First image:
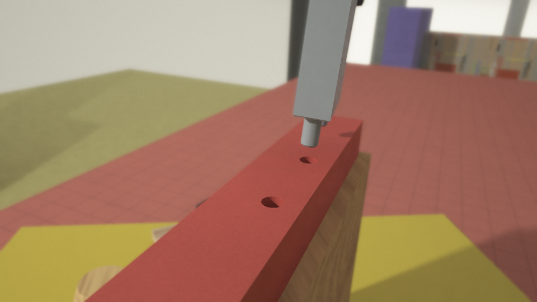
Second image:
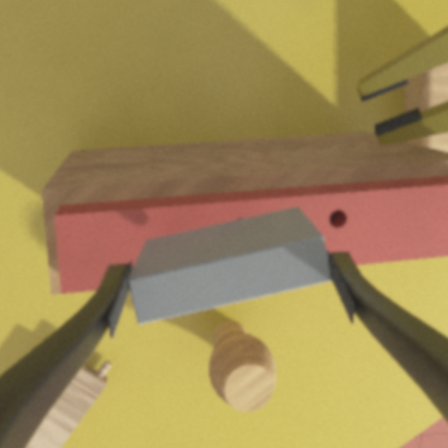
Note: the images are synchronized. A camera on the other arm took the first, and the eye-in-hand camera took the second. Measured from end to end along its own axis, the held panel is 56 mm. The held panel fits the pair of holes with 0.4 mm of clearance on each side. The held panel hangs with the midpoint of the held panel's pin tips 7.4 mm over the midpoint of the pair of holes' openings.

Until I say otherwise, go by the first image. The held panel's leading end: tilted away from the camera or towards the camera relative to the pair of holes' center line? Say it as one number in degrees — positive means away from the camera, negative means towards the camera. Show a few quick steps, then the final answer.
If it were straight, the held panel would be seen about 71° from end-on
It's seen about 77° from end-on
Its tail end leans 77 - 71 = 6° away from the camera, so its leading end points towards the camera
Answer: -6
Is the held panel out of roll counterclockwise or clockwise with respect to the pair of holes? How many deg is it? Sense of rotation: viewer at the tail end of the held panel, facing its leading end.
Counterclockwise, 9°
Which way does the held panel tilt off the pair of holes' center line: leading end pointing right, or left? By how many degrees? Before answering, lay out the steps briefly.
Leading end at (315,134)
30 mm back along its center line: (329,45)
If it were straight, that would be at (323,45)
The difference has a component of 7.2 px right
At about 3.13 px/mm, that's 7.2 / 3.13 = 2.3 mm
Its tail end leans asin(2.3 / 30) = 4° that way, so its leading end points left
Answer: Left, 4°
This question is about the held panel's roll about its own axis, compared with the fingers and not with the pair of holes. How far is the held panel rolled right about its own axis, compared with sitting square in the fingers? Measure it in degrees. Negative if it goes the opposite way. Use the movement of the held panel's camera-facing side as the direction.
9
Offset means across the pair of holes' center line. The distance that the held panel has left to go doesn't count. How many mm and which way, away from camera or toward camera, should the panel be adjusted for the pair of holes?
21.3 mm toward the camera.
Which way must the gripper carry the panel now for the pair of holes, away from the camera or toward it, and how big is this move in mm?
Toward the camera, 21.3 mm.
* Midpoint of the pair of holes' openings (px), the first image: (292,178)
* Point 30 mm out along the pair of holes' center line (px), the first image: (299,80)
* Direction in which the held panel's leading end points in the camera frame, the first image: [-0.13, 0.95, 0.29]
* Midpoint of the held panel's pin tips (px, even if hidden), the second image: (225,234)
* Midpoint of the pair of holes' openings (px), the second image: (290,223)
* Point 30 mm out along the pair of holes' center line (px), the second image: (314,245)
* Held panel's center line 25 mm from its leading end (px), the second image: (227,251)
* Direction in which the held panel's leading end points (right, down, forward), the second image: [-0.06, -0.09, 0.99]
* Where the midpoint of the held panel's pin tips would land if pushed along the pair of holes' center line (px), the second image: (222,229)
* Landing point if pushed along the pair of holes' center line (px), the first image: (313,153)
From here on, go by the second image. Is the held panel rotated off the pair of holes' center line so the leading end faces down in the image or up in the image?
Down
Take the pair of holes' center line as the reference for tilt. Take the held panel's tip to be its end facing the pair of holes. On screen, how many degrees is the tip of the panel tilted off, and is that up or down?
2°, down
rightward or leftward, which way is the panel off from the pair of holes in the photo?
leftward
